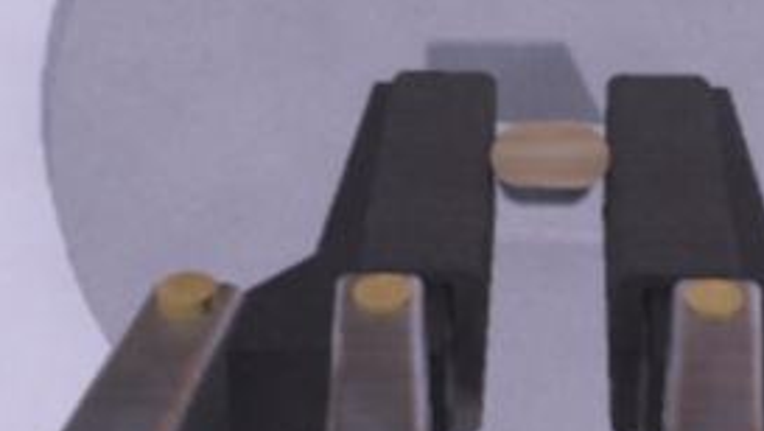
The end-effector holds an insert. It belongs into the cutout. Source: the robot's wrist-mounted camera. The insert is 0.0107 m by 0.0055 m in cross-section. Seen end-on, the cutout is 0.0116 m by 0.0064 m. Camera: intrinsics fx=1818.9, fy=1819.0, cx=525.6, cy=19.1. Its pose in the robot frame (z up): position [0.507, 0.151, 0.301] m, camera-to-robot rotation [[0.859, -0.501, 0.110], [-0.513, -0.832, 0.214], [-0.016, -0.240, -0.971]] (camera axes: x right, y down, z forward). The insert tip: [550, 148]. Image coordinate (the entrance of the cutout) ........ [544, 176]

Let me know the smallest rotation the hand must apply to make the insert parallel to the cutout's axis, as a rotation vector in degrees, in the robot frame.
[-10, 6, 0]
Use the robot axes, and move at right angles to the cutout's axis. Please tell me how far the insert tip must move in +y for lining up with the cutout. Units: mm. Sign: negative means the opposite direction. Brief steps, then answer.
Move right ≈ -0.8 mm, along [0.86, -0.51, 0.00]
Move down in the image ≈ -2.1 mm, along [-0.51, -0.86, 0.00]
y: -0.8 × -0.51 + -2.1 × -0.86 = 2.2 mm
Final answer: 2.2
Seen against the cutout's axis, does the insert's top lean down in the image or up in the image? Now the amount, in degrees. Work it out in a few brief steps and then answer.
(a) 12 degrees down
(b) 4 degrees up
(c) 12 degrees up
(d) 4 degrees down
Tip at [550, 148]
20 mm back along its center line: [550, 154]
If it were straight, that would be at [549, 111]
The difference has a component of 41.6 px down in the image
At about 10.43 px/mm, that's 41.6 / 10.43 = 4.0 mm
Its top leans asin(4.0 / 20) = 12° that way, so its tip points up in the image
Final answer: a
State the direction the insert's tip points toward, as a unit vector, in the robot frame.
[0.10, 0.17, -0.98]
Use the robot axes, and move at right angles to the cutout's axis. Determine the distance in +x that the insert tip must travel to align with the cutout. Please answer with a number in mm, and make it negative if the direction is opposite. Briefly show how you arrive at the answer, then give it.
Move right ≈ -0.8 mm, along [0.86, -0.51, 0.00]
Move down in the image ≈ -2.1 mm, along [-0.51, -0.86, 0.00]
x: -0.8 × 0.86 + -2.1 × -0.51 = 0.4 mm
Final answer: 0.4
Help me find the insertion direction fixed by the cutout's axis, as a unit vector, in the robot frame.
[0.00, 0.00, -1.00]
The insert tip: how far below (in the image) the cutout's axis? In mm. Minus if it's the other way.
2.1
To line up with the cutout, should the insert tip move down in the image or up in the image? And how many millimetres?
2.1 mm up
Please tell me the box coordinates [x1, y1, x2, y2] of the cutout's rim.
[498, 151, 590, 202]
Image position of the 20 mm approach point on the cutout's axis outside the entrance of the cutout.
[543, 149]
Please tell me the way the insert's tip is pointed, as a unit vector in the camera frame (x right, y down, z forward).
[0.01, 0.04, 1.00]
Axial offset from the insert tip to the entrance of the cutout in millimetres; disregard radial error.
Can't tell exactly when looking along the axis: about 19 to 43 mm. A side view would settle it.
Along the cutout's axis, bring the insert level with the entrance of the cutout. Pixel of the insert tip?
[551, 194]
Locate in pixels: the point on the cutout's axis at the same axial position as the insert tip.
[542, 128]
